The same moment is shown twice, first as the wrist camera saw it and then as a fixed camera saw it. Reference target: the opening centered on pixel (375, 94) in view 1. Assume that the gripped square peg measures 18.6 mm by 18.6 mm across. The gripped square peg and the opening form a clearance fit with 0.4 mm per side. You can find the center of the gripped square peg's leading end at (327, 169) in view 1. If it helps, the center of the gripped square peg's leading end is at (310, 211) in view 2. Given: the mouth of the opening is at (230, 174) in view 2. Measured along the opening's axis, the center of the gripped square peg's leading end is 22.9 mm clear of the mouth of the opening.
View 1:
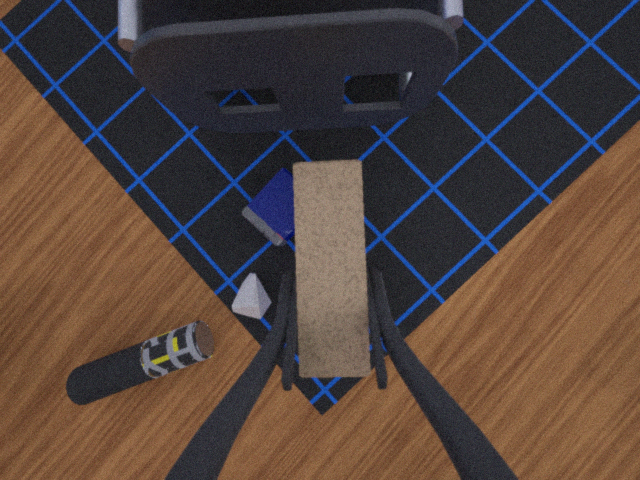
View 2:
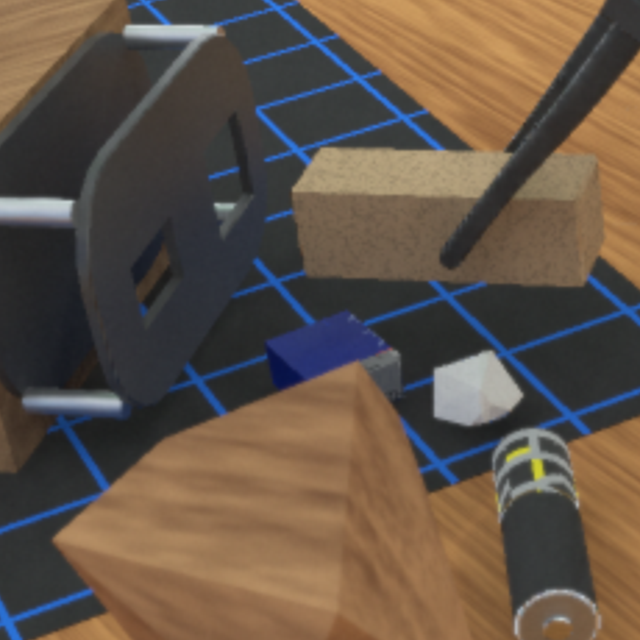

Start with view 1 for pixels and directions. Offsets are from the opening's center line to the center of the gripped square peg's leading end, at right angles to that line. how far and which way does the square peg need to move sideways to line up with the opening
15.4 mm right
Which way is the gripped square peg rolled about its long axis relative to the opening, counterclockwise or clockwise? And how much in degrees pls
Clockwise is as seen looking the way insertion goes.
0.0°
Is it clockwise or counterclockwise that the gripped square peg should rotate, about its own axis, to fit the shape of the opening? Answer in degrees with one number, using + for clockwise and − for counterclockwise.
0.0
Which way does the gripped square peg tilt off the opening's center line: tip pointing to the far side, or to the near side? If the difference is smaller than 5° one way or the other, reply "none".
none
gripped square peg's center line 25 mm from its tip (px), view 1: (330, 252)
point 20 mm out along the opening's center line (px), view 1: (378, 158)
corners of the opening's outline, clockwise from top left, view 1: (345, 77), (416, 72), (400, 108), (343, 111)
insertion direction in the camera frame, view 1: [-0.03, -1.00, 0.06]
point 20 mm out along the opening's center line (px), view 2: (321, 176)
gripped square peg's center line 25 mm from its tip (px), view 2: (430, 215)
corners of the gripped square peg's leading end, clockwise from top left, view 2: (316, 153), (330, 228), (304, 270), (289, 193)
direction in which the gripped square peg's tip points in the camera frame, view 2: [-0.97, -0.07, 0.22]
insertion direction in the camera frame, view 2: [-0.97, -0.07, 0.22]
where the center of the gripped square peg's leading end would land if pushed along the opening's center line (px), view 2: (203, 208)
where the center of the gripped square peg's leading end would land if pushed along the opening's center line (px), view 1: (324, 96)
